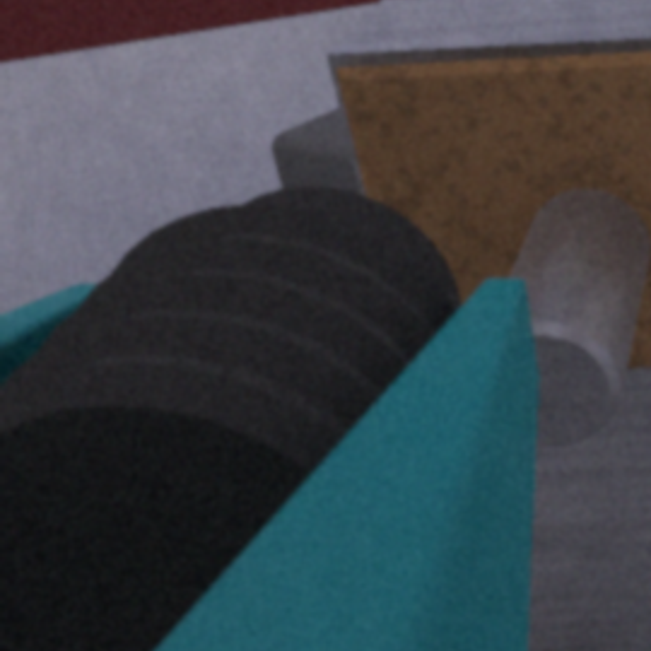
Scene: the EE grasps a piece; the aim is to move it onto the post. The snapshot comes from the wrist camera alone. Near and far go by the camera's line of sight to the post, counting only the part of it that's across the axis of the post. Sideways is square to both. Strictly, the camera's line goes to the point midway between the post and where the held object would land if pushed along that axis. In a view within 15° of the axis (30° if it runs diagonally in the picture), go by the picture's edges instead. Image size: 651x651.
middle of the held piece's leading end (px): x=333, y=301
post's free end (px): x=546, y=390
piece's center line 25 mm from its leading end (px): x=201, y=527
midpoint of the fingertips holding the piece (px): x=318, y=323
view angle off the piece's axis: 32°
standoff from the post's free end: 1.2 mm
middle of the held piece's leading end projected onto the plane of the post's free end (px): x=338, y=293
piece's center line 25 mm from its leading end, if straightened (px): x=187, y=527

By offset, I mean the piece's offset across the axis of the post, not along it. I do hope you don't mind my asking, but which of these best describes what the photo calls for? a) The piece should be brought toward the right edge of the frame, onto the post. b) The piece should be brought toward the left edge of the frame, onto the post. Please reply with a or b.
a

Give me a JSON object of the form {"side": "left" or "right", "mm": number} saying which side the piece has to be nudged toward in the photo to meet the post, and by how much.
{"side": "right", "mm": 15.3}

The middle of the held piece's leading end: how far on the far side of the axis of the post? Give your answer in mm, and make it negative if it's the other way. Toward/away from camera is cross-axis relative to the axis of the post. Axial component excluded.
-0.8

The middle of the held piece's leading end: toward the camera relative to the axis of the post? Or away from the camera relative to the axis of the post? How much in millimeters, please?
toward, 0.8 mm

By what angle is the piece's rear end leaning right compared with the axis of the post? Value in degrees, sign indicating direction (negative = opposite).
+1
